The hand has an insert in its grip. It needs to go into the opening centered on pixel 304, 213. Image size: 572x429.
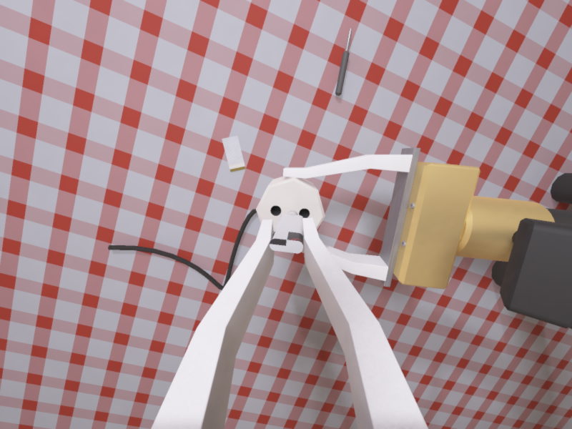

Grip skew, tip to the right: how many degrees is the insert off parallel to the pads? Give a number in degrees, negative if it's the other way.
3
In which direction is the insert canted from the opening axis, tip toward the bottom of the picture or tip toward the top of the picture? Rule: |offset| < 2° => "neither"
neither
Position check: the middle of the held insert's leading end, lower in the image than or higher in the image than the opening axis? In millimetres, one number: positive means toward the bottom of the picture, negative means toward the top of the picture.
1
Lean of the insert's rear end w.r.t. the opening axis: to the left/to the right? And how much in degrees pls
3° left
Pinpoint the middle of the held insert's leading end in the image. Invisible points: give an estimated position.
(292, 214)
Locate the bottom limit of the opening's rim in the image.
(304, 218)
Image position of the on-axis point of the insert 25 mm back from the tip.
(291, 222)
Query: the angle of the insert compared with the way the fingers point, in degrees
20
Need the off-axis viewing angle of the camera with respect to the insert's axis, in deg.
14
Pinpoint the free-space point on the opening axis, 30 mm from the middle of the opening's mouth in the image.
(306, 223)
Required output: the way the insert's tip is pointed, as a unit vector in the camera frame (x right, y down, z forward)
[0.08, -0.24, 0.97]
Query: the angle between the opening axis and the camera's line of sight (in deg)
14
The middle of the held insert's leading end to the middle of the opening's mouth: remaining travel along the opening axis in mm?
Unclear from nearly end-on: probably 0 to 15 mm. A side view would help.
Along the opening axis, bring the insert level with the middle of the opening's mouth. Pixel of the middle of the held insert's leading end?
(292, 214)
